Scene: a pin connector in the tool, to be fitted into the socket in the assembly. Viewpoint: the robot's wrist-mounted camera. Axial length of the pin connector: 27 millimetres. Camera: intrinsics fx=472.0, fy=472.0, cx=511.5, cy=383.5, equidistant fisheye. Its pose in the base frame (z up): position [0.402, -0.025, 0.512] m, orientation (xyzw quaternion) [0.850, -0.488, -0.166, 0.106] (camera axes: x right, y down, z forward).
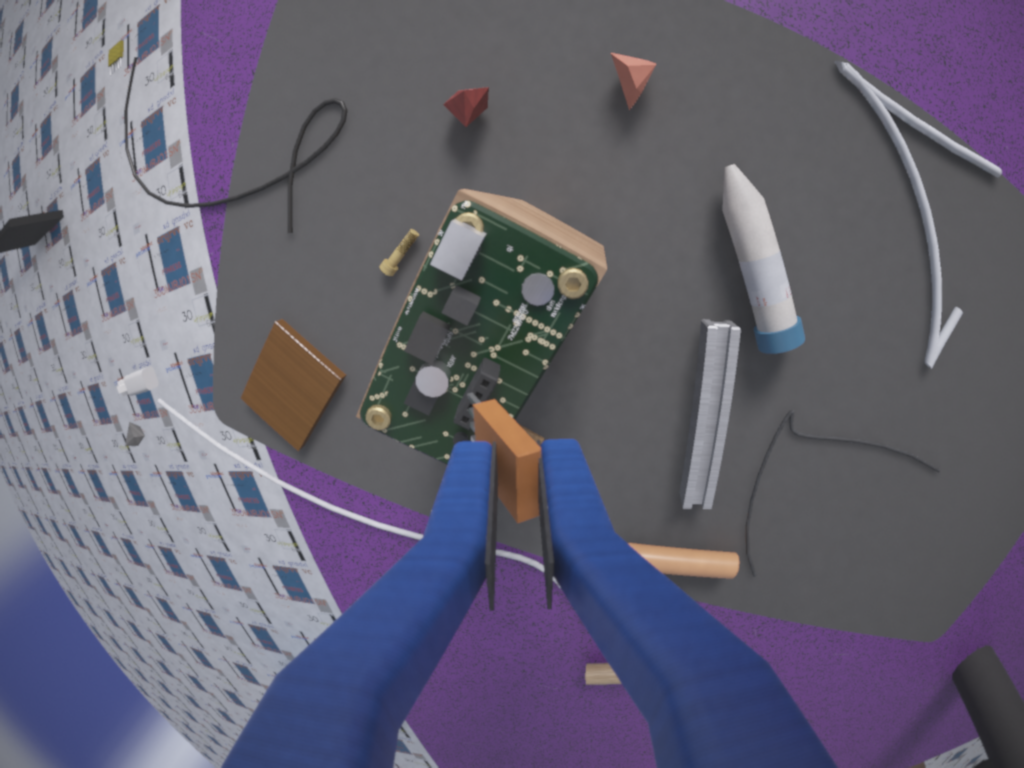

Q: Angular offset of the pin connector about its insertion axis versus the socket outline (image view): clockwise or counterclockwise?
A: counterclockwise
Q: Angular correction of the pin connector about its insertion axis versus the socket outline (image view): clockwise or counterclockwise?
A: clockwise
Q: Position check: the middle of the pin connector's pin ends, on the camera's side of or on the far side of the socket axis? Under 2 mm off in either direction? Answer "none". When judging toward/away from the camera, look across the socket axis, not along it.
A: none
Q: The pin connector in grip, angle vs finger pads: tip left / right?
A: Left
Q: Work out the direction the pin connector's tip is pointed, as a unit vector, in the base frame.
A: [-0.20, 0.56, -0.81]
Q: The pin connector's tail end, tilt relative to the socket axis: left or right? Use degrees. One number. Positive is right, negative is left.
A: 27
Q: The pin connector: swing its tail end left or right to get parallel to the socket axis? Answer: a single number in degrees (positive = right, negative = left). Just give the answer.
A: -27
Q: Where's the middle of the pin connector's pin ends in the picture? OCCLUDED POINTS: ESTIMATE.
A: (471, 416)
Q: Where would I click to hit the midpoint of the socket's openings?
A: (475, 402)
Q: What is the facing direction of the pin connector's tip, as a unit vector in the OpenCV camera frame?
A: [-0.43, -0.40, 0.81]
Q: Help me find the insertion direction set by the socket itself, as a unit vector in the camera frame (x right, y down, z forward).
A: [0.04, -0.42, 0.91]
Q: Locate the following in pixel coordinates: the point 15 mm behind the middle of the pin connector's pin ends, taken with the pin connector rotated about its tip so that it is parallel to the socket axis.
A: (462, 455)
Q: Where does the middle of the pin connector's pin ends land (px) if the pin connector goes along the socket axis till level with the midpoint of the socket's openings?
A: (474, 402)
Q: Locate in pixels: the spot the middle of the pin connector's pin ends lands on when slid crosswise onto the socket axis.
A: (471, 416)
